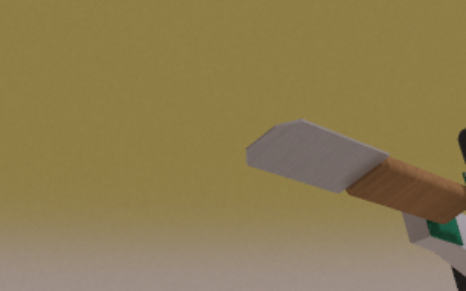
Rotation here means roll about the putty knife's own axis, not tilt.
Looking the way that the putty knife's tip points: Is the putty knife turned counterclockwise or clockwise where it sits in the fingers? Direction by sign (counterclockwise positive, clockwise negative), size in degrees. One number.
-14
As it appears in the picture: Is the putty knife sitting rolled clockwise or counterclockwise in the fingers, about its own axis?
counterclockwise
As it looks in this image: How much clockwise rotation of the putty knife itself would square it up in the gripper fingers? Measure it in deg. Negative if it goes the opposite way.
+14
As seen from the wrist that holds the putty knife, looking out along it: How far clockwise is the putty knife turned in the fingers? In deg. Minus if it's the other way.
+14
